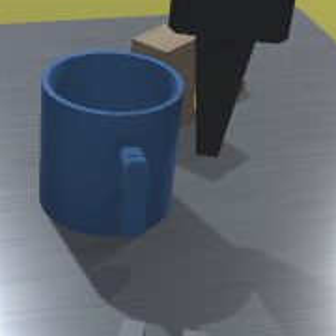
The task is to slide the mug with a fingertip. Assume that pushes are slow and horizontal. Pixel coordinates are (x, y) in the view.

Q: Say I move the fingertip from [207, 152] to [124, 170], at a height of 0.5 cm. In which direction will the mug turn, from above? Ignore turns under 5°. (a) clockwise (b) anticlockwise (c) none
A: b
